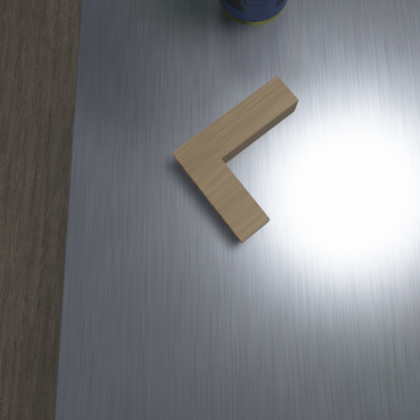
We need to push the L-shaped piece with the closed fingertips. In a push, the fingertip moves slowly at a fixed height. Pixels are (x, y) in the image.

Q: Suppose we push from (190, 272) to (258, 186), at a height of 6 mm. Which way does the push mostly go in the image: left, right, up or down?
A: up

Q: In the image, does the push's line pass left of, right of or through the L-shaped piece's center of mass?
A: Right of it

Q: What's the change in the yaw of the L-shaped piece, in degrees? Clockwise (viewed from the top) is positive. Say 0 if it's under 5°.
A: -39
